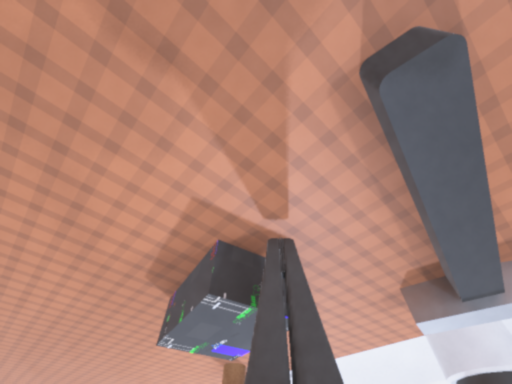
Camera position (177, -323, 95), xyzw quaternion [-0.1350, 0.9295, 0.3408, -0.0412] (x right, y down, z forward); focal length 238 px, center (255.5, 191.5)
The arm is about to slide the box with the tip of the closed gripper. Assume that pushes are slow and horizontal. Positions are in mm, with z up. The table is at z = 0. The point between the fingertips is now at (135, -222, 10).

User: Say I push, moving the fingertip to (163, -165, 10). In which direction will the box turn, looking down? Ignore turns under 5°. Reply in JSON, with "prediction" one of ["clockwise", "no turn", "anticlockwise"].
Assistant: {"prediction": "anticlockwise"}

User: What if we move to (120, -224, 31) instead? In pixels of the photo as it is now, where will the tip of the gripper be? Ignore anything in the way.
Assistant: (310, 277)

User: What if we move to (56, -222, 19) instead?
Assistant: (405, 278)

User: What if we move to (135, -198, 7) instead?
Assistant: (267, 260)
